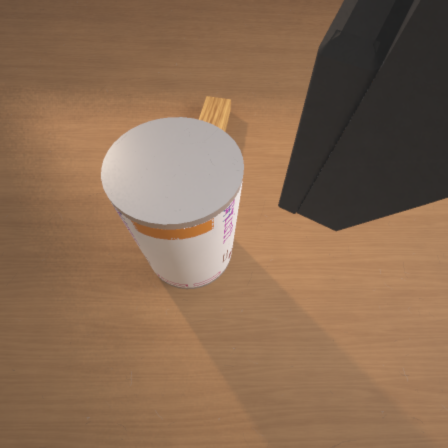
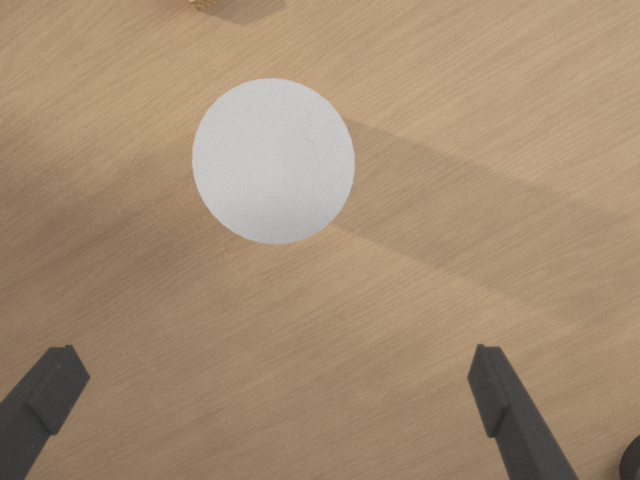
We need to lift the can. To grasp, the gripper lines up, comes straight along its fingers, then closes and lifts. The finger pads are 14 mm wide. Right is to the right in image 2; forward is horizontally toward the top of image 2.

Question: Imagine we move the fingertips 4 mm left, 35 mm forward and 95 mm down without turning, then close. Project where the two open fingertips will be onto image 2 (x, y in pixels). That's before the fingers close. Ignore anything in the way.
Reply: [181, 191] and [402, 189]

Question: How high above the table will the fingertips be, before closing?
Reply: 97 mm

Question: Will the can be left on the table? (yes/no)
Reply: no
